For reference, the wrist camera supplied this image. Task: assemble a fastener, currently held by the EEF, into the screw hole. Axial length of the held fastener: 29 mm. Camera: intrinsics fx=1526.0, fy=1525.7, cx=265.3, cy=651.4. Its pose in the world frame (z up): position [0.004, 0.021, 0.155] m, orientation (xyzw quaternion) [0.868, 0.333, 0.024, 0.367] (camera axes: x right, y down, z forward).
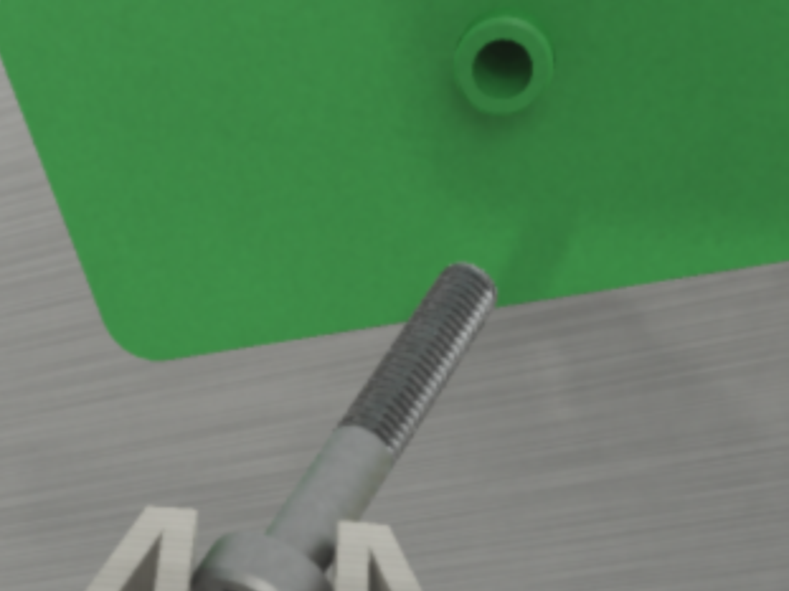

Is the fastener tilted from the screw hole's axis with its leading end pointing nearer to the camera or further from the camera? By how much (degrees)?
13 degrees nearer
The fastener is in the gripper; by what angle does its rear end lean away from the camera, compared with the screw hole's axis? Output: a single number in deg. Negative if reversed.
13
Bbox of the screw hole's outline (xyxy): [472, 38, 533, 99]
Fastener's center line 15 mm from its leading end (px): [362, 449]
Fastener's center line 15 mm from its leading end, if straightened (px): [439, 423]
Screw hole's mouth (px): [502, 69]
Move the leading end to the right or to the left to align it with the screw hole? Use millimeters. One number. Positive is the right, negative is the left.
-1.1
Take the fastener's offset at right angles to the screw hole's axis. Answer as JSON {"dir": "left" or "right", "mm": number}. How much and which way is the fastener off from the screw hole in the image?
{"dir": "right", "mm": 1.1}
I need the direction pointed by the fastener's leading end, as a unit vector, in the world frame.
[0.10, 0.32, -0.94]
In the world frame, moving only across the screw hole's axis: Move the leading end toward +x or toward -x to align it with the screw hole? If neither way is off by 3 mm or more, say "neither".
neither
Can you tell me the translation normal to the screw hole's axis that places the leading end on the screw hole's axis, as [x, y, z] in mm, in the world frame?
[-0.9, -0.6, 0.0]
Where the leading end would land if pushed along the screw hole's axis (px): [516, 72]
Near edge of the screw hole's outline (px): [509, 39]
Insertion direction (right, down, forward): [0.20, -0.65, 0.73]
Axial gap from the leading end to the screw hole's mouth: 34.9 mm
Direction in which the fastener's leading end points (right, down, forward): [0.46, -0.72, 0.52]
